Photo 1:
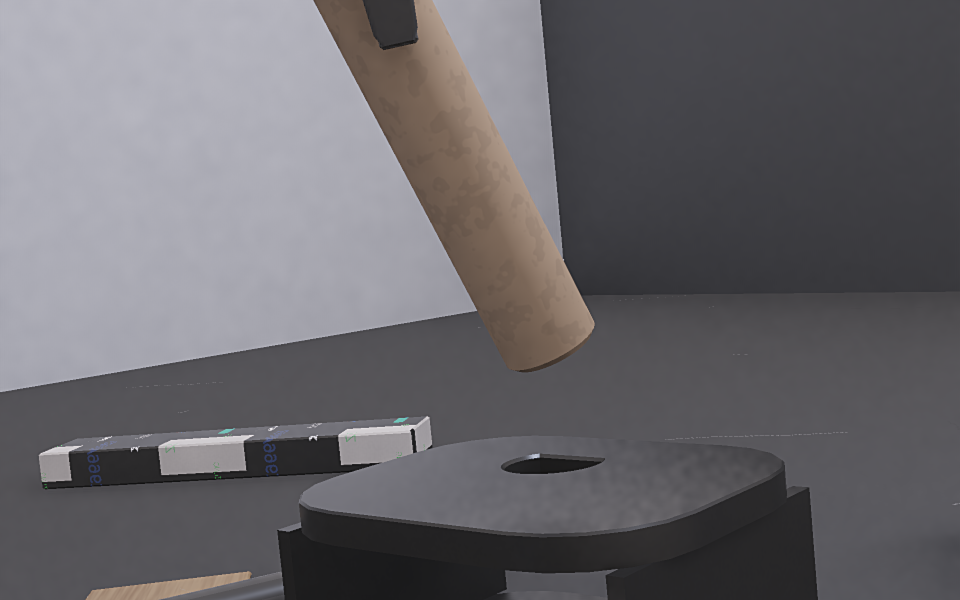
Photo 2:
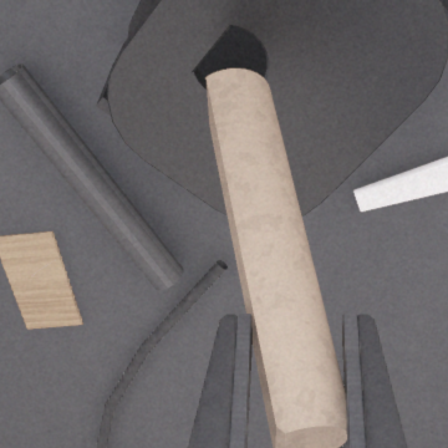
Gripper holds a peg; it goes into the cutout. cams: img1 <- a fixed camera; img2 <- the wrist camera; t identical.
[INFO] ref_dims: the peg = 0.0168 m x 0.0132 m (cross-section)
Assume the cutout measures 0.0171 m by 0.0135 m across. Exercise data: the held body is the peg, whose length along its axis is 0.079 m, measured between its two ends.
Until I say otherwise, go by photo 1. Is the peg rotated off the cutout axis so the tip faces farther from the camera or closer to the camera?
farther
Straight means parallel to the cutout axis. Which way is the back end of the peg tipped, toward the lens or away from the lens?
Toward the lens
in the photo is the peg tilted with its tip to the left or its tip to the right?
right
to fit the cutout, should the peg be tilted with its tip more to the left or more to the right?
left
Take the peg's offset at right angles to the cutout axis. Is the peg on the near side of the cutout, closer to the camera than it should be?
Yes
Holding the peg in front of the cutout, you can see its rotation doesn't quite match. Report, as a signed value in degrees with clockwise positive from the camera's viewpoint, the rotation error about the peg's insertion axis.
-40.3 degrees
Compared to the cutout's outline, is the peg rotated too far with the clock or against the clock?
against
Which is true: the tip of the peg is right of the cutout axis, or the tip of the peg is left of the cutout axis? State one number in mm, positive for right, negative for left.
1.8
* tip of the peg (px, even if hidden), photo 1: (553, 349)
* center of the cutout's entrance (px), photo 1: (552, 462)
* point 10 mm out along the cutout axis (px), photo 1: (547, 405)
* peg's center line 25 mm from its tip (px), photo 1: (487, 223)
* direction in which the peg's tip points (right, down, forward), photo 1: [0.45, 0.85, 0.26]
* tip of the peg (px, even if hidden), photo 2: (229, 94)
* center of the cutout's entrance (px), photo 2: (229, 64)
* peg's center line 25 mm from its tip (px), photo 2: (250, 188)
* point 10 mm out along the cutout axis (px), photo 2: (226, 82)
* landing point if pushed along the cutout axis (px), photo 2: (234, 56)
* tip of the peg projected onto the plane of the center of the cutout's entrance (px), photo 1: (563, 462)
